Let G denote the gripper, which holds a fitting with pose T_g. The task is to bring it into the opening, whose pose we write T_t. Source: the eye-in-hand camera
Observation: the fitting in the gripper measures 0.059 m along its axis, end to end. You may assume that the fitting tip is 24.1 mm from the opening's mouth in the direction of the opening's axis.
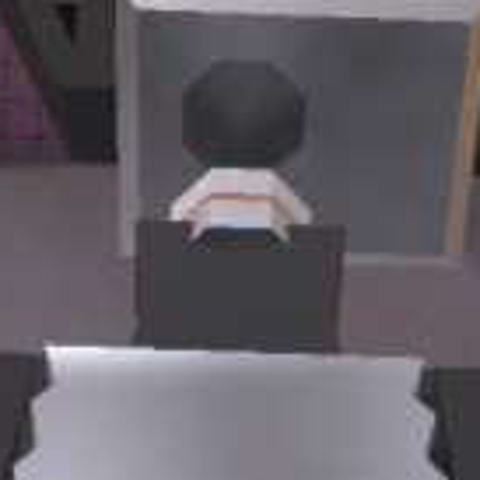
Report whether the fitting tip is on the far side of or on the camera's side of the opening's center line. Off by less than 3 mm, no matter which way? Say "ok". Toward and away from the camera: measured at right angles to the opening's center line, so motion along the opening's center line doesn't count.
ok
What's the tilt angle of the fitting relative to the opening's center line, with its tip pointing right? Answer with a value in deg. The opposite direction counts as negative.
0
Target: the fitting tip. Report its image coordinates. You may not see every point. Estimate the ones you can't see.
(240, 230)
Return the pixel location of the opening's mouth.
(243, 121)
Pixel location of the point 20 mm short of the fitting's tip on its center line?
(236, 358)
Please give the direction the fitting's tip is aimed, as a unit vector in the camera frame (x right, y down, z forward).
[0.00, -0.55, 0.83]
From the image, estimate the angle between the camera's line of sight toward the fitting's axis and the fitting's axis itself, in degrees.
23
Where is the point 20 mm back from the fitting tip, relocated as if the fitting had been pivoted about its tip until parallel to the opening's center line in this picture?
(236, 358)
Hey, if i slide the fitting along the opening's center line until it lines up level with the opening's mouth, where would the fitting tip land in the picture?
(243, 122)
